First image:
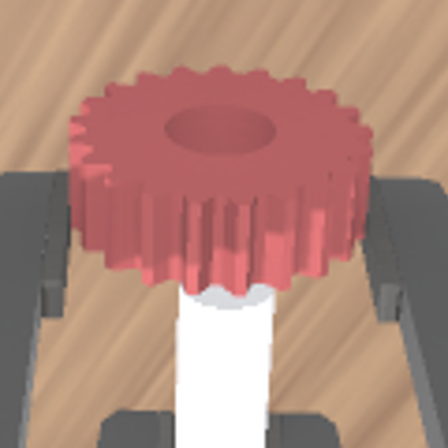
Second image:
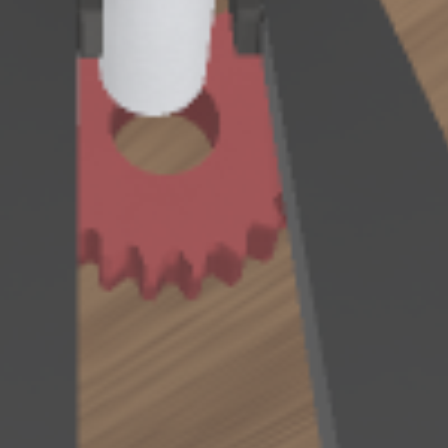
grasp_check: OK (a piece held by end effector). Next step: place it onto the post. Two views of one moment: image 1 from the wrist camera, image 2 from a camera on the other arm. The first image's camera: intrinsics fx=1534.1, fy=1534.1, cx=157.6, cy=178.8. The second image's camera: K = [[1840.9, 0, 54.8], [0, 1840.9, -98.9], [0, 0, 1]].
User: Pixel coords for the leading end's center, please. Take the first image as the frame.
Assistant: (217, 214)
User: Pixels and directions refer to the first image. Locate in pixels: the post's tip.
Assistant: (227, 283)
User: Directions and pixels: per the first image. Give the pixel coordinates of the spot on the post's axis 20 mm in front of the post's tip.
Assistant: (235, 100)
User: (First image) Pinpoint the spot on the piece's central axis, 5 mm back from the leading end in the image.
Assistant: (218, 168)
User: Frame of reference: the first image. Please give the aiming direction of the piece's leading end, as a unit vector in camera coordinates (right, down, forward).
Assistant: [-0.02, 0.87, 0.49]
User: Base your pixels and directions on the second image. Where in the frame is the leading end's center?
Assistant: (164, 122)
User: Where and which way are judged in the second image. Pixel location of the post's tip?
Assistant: (152, 67)
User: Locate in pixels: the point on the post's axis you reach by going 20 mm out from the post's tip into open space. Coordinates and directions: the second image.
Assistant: (146, 155)
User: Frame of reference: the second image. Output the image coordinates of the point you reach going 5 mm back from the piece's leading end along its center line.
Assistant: (162, 144)
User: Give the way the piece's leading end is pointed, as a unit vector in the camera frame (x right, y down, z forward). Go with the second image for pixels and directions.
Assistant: [-0.01, -0.51, -0.86]
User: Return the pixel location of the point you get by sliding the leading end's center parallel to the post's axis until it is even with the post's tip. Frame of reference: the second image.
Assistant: (168, 82)
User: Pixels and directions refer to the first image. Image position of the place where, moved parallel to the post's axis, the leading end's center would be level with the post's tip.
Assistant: (213, 291)
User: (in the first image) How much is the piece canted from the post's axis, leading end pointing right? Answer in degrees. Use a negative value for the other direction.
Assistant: 0
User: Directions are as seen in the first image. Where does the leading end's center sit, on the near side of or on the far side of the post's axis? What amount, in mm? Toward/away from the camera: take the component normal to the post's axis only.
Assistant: 2 mm to the near side
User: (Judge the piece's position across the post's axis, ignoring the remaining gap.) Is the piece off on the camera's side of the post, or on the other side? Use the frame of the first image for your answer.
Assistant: the camera's side
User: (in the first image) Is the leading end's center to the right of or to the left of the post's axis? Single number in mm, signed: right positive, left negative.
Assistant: -1
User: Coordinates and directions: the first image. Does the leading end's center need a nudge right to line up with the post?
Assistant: Yes
